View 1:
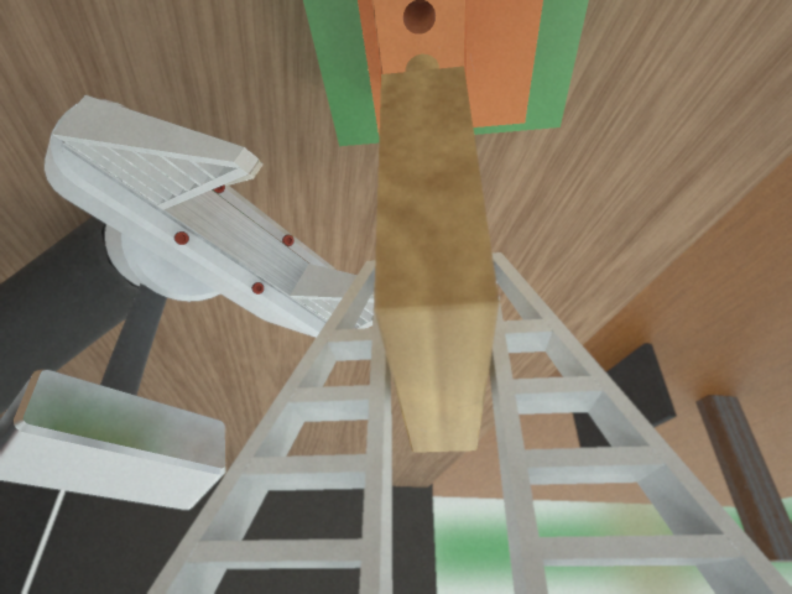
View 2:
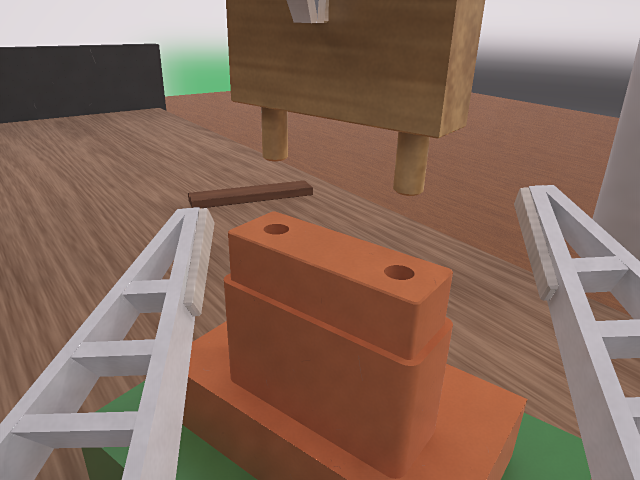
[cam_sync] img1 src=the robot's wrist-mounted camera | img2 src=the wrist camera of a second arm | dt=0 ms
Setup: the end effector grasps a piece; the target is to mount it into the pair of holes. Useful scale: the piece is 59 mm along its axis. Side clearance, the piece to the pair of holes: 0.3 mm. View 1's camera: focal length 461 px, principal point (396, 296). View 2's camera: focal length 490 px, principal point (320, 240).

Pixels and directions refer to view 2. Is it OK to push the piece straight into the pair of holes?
Yes. It's lined up and straight, so push it straight in.
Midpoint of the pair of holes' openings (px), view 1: (424, 98)
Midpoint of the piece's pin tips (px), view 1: (427, 150)
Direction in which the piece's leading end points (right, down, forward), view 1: [0.00, -0.83, 0.56]
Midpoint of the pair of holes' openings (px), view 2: (332, 248)
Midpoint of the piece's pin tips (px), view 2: (335, 173)
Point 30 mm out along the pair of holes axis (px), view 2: (337, 131)
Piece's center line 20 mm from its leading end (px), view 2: (339, 86)
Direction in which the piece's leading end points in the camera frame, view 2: [-0.02, 0.90, 0.43]
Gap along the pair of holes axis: 20.0 mm
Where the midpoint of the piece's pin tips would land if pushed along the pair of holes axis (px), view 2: (332, 248)
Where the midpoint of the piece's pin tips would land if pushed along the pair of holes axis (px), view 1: (424, 98)
